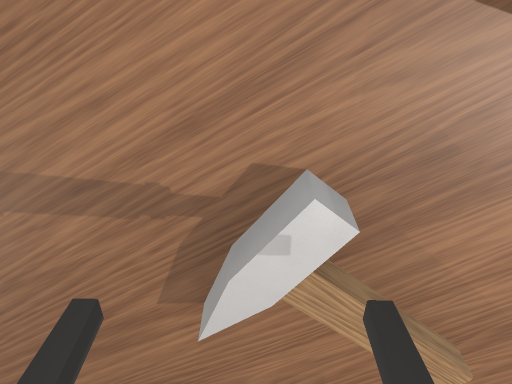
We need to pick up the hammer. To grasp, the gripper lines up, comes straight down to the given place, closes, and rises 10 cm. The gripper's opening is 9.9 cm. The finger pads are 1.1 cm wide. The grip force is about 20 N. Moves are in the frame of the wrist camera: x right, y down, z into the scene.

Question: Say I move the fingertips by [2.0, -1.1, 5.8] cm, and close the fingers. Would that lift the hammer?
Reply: Yes

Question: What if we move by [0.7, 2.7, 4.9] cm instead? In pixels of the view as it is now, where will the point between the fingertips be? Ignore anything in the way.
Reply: [251, 330]

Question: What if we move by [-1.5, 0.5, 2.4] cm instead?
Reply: [202, 302]

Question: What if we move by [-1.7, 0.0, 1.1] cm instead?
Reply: [191, 301]

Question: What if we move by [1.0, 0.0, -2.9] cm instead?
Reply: [260, 341]

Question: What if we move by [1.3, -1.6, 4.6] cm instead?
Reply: [264, 247]

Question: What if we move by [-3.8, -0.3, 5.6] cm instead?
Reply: [168, 270]

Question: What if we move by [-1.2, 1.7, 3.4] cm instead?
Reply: [212, 322]

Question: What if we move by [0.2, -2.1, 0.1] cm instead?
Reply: [238, 254]
